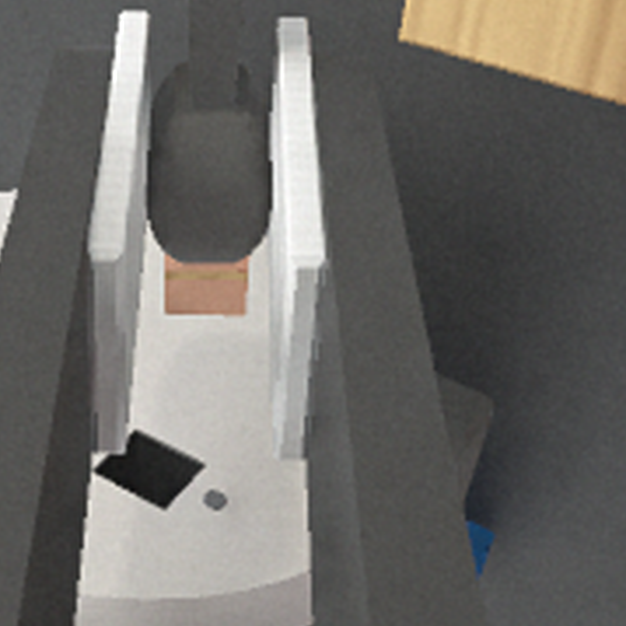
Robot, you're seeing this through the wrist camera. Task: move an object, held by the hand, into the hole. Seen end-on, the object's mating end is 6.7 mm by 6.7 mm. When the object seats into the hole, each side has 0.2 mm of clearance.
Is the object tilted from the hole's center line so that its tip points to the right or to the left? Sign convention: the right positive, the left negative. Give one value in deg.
7
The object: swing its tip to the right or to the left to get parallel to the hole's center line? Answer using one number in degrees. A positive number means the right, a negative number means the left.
-7
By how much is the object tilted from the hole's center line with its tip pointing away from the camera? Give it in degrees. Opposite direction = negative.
7
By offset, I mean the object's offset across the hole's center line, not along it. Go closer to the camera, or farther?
Closer.
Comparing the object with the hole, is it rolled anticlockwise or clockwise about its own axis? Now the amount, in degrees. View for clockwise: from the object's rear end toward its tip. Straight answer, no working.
anticlockwise, 30°
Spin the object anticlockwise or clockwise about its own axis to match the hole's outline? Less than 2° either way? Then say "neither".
clockwise
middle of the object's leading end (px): (205, 290)
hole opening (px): (149, 467)
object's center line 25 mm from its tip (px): (213, 32)
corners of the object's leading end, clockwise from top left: (165, 264), (243, 265), (246, 317), (164, 315)
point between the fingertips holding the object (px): (211, 107)
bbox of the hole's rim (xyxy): [93, 430, 204, 508]
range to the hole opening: 12.5 cm
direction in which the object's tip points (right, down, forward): [-0.02, 0.83, 0.56]
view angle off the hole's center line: 49°
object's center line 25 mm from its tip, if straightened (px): (259, 20)
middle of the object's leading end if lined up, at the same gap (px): (178, 316)
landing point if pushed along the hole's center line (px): (175, 438)
